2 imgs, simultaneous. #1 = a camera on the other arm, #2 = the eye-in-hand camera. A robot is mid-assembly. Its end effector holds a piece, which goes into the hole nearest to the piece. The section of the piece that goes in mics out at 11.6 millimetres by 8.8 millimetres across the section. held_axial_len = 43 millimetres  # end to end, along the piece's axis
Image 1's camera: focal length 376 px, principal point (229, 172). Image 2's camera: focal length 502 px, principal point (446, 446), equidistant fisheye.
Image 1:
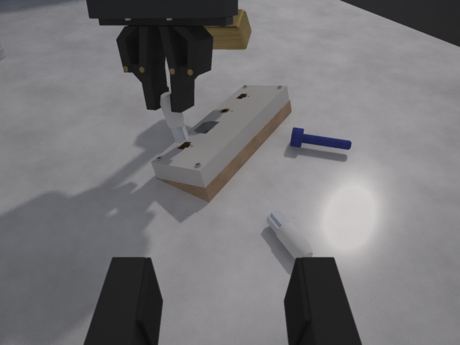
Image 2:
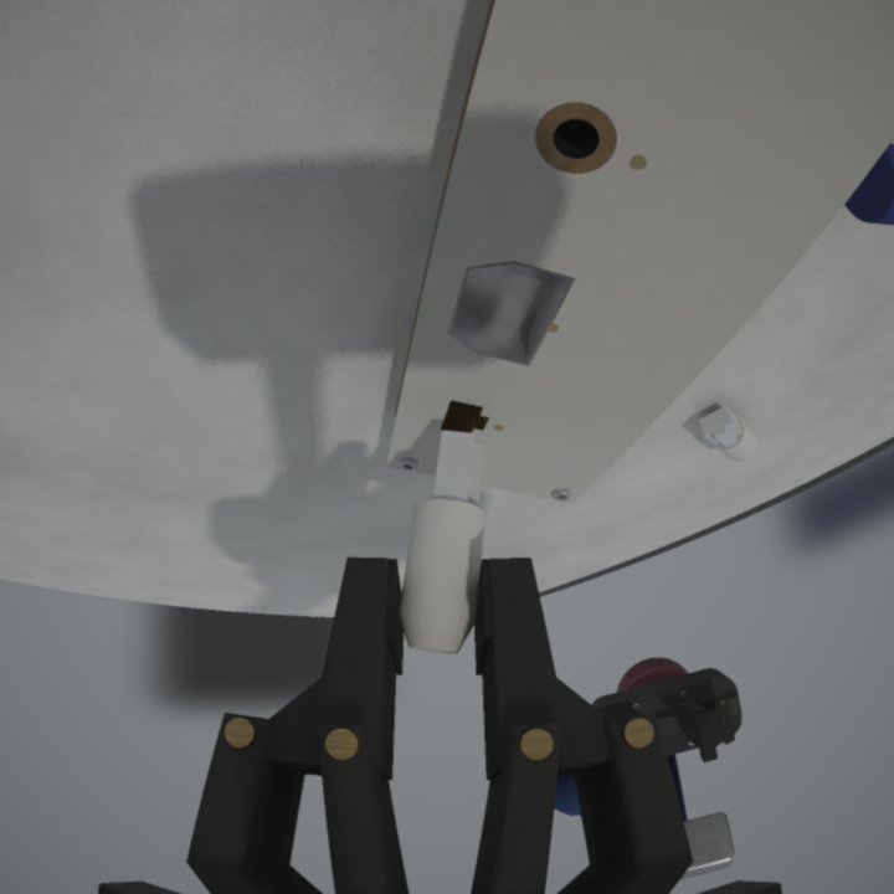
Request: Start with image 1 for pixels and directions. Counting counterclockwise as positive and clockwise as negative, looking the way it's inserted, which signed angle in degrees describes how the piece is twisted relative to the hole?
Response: 10°
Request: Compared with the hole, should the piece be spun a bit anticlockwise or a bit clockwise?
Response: clockwise
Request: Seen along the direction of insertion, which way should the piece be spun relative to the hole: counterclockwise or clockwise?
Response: It should be spun clockwise.
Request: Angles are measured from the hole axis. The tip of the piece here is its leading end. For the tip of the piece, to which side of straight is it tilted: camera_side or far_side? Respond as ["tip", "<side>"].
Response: ["tip", "far_side"]
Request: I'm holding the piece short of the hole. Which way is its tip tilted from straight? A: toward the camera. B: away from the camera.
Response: B
